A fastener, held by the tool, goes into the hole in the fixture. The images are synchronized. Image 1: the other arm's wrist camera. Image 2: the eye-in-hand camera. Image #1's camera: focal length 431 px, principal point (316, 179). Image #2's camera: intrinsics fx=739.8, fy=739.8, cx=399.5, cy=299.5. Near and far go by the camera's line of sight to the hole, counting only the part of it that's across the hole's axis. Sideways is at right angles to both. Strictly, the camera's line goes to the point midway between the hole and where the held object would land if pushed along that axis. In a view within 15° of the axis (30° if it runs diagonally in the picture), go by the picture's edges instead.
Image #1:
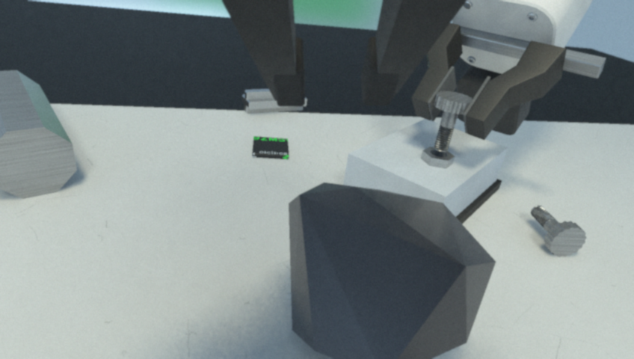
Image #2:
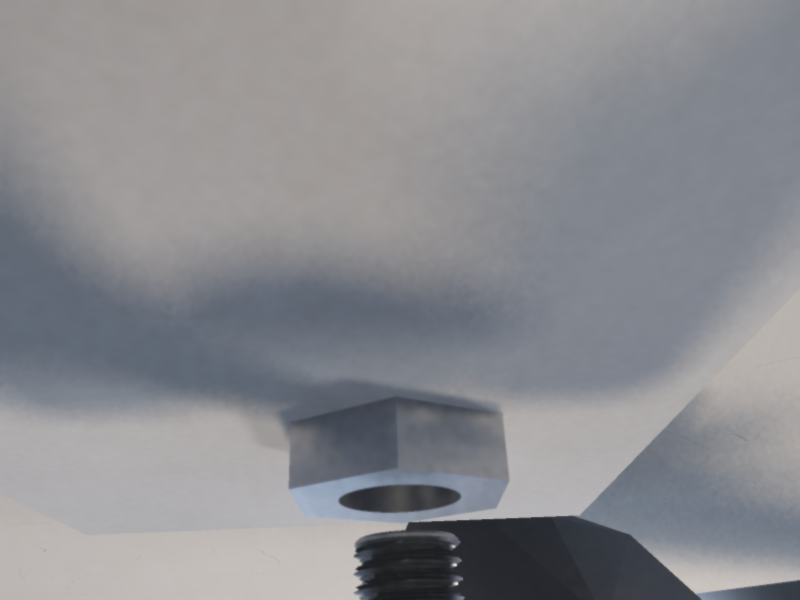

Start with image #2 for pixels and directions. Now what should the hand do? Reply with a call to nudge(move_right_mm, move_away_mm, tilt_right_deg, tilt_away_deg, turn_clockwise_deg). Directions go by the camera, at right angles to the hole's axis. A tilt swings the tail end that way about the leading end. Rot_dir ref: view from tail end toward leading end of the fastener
nudge(-0.4, 0.0, 0, 0, 0)
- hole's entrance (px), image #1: (438, 153)
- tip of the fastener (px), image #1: (440, 148)
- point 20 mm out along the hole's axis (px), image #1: (448, 119)
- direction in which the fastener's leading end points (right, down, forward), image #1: [-0.12, 0.87, 0.48]
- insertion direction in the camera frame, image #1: [-0.12, 0.87, 0.48]
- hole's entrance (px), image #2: (399, 499)
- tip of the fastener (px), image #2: (406, 539)
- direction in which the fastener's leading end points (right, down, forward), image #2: [-0.04, -0.88, 0.47]
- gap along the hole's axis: 3 mm
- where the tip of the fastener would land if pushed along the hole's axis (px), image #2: (404, 499)
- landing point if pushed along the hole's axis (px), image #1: (439, 153)

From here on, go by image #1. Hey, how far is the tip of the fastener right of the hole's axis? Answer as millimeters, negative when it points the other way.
0

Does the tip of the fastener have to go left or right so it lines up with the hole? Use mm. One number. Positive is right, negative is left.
0
